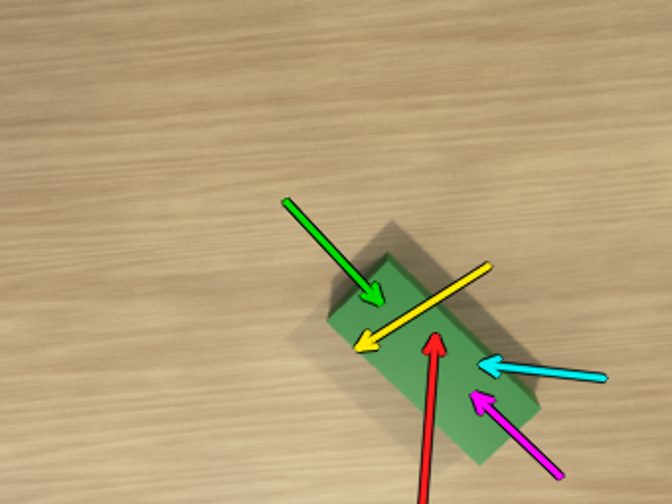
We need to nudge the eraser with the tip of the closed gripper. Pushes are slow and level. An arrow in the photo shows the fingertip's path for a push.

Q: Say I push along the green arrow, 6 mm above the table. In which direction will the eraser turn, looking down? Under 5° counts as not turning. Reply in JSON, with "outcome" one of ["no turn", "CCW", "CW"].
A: {"outcome": "no turn"}
